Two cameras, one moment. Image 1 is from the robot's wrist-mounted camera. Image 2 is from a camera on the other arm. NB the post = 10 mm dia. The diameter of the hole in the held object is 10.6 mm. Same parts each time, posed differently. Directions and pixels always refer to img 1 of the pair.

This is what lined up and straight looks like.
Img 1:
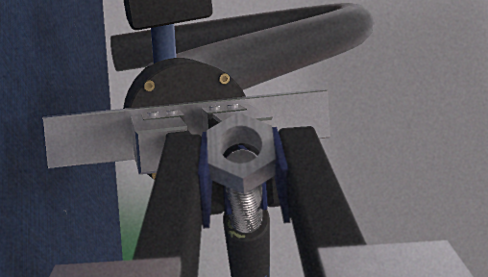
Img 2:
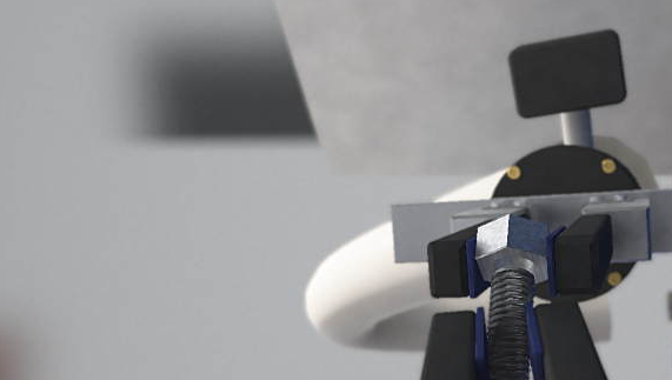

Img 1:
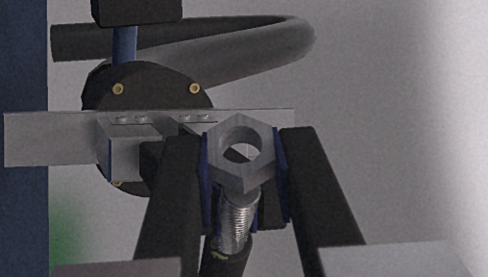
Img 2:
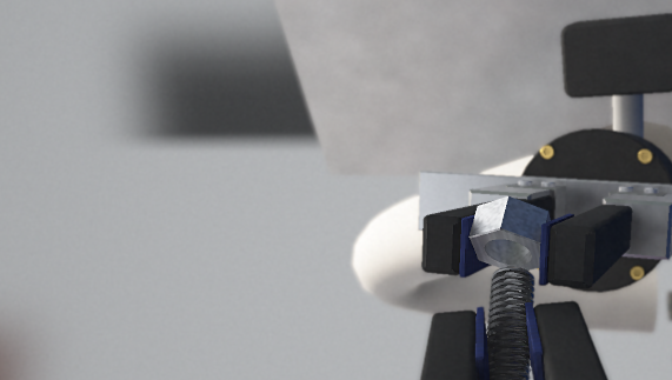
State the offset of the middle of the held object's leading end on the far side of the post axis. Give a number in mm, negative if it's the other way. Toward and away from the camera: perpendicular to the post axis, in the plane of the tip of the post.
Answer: 6.2
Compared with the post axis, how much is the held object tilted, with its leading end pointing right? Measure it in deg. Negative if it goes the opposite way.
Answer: 9
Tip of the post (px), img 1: (241, 188)

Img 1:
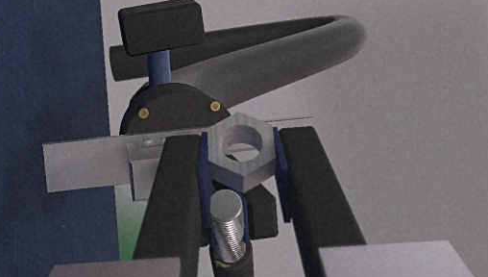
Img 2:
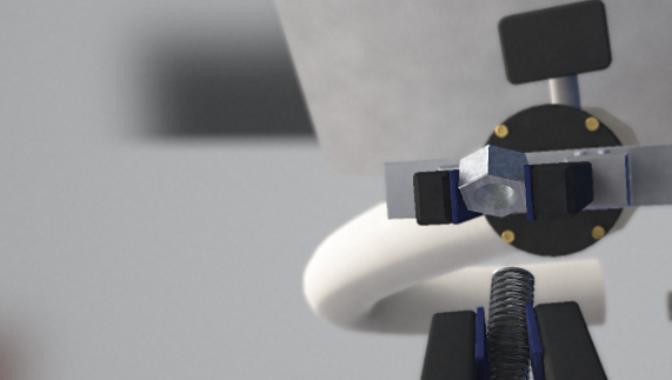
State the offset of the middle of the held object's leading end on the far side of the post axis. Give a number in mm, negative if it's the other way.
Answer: 1.0
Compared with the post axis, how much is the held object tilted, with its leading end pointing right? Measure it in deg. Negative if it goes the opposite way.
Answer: -2
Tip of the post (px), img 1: (224, 204)

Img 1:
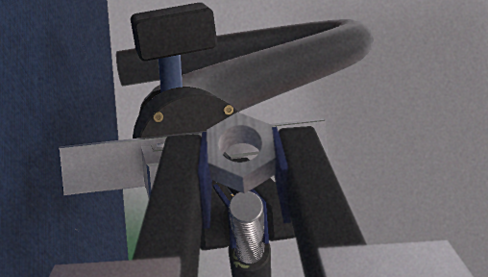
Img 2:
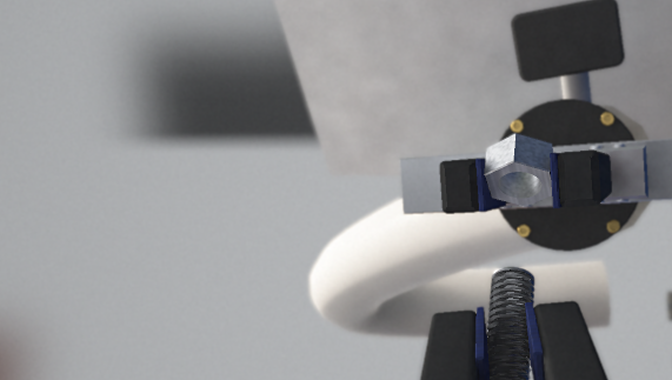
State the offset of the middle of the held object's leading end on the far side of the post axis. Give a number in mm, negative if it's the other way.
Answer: -0.1
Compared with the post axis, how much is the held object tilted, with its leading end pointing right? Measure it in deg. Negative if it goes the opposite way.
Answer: 0
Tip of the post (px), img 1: (245, 206)

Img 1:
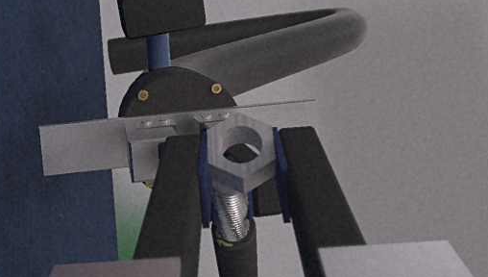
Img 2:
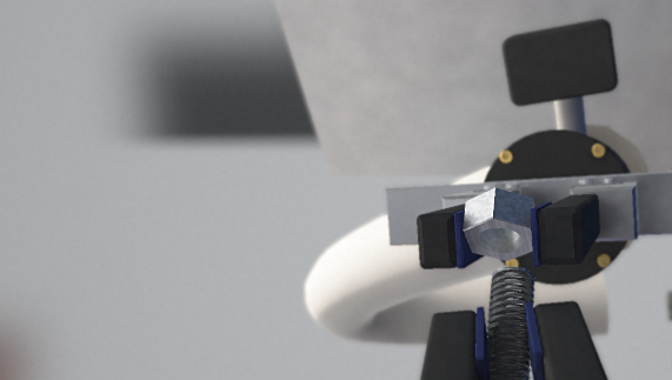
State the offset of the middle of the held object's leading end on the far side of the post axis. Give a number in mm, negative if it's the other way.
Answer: -1.2
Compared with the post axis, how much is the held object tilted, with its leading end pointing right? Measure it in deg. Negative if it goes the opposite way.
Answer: 0
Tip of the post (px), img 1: (228, 178)

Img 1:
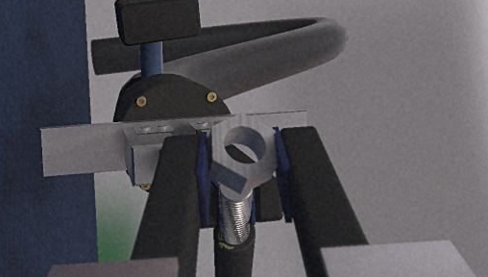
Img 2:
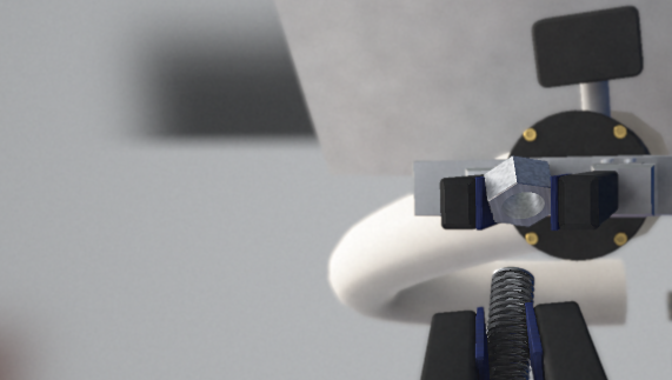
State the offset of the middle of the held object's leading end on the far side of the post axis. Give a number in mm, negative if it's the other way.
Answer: -5.3
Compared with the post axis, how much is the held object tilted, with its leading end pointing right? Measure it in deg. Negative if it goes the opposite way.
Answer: -10
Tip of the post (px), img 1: (235, 186)
